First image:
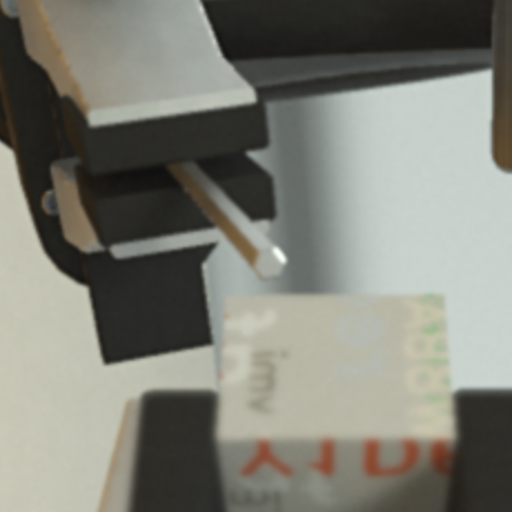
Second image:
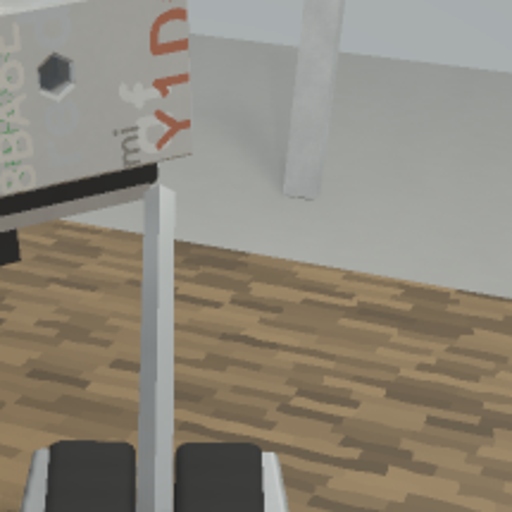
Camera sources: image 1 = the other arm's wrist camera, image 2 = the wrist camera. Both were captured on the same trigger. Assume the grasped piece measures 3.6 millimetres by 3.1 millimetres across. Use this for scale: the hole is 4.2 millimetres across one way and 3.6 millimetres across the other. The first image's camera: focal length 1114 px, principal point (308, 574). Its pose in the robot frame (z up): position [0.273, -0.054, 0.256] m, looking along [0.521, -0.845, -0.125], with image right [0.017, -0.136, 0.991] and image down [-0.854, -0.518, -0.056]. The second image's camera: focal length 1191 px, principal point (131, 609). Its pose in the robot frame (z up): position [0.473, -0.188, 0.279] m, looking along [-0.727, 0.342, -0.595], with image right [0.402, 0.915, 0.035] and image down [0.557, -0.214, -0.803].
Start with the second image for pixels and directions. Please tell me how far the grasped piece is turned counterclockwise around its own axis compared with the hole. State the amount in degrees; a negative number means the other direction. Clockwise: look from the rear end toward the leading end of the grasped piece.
0

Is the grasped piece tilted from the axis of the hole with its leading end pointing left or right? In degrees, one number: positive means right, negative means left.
24

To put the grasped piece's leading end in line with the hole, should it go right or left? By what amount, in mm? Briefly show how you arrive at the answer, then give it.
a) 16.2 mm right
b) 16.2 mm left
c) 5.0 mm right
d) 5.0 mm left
Leading end at (159, 197), hole at (56, 77)
Gap along the axis ≈ 16.1 mm
Pushed straight in, it lands at (100, 153)
Its miss has a component of 42.5 px right
Scale that way ≈ 8.42 px/mm
Offset = 42.5 / 8.42 = 5.0 mm
=> d

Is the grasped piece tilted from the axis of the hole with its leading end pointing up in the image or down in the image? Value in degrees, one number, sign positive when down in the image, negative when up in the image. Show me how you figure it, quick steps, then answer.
Leading end at (159, 197)
30 mm back along its center line: (156, 414)
If it were straight, that would be at (305, 306)
The difference has a component of 103.9 px down in the image
At about 10.44 px/mm, that's 103.9 / 10.44 = 10.0 mm
Its rear end leans asin(10.0 / 30) = 19° that way, so its leading end points up in the image
=> -19

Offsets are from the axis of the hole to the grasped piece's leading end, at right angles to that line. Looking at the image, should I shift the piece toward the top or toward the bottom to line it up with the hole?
Shift it toward the top of the image.

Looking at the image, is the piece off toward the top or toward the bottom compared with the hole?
It's off toward the bottom of the image.
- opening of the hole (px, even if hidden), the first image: (357, 413)
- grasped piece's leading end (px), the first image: (269, 264)
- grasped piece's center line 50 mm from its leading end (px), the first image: (178, 163)
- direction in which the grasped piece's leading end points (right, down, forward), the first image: [0.28, 0.51, -0.81]
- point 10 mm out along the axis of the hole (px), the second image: (90, 100)
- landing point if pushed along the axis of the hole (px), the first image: (263, 384)
